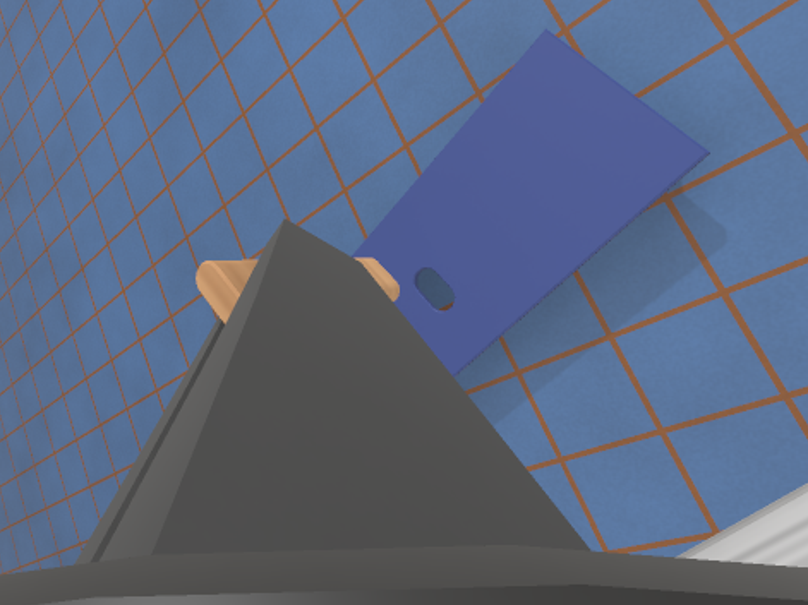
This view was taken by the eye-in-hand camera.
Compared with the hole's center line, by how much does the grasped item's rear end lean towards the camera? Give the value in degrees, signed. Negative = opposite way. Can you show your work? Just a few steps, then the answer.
If it were straight, the grasped item would be seen about 29° from end-on
It's seen about 28° from end-on
Its rear end leans 29 - 28 = 1° closer to the camera, so its tip points farther from the camera
=> 1
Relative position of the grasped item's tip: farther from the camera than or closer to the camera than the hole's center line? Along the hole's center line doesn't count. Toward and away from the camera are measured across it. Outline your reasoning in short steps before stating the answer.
Tip at (379, 280), hole at (433, 289)
Gap along the axis ≈ 29.5 mm
Pushed straight in, it lands at (444, 278)
Its miss has a component of 11.1 px closer to the camera
Scale that way ≈ 4.16 px/mm
Offset = 11.1 / 4.16 = 2.7 mm
=> Closer
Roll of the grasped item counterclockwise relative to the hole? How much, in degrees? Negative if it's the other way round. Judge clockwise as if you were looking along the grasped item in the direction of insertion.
2
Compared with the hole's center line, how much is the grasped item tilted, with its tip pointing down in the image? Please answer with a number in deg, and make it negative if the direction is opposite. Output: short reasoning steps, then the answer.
Tip at (379, 280)
30 mm back along its center line: (280, 288)
If it were straight, that would be at (277, 283)
The difference has a component of 5.6 px down in the image
At about 6.84 px/mm, that's 5.6 / 6.84 = 0.8 mm
Its rear end leans asin(0.8 / 30) = 2° that way, so its tip points up in the image
=> -2
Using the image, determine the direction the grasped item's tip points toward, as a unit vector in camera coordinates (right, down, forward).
[0.61, -0.08, 0.79]
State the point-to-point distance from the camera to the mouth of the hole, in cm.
13.7 cm
